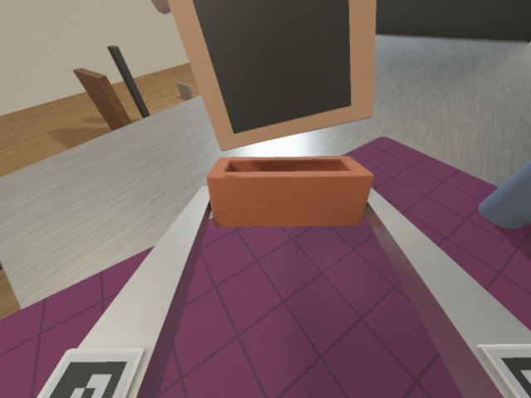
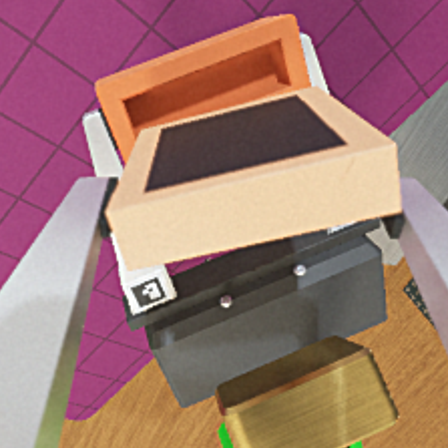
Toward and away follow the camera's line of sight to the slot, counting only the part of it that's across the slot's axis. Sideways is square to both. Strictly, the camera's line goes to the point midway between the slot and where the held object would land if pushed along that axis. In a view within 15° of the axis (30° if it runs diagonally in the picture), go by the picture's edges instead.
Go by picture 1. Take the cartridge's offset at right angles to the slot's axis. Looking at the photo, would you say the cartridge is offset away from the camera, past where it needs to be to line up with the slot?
No
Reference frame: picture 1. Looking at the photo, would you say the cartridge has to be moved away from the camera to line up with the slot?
Yes
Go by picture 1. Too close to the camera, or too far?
Too close.
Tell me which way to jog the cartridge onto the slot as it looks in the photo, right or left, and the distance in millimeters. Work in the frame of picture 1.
Left, 0.9 millimeters
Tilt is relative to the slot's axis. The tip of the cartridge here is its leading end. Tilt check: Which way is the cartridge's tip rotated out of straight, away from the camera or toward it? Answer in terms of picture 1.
The tip is rotated 2° away from the camera.
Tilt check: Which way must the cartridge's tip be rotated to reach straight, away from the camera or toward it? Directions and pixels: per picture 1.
The tip must be rotated 2° toward the camera.
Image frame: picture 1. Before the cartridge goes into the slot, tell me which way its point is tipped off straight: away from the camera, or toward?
Away
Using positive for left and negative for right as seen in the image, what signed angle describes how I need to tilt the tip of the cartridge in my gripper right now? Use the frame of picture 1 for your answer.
13°
